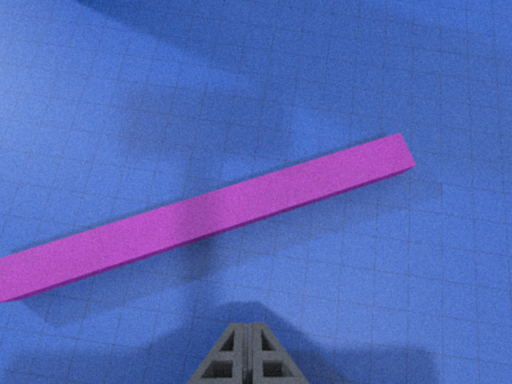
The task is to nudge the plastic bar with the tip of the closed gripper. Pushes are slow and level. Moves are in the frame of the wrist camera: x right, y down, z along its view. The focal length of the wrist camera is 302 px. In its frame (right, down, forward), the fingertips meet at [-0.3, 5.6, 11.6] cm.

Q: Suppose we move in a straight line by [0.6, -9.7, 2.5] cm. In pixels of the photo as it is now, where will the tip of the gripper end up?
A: [262, 103]

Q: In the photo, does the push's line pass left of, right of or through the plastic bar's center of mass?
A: Right of it

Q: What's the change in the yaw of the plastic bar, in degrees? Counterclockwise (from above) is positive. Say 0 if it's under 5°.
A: 31
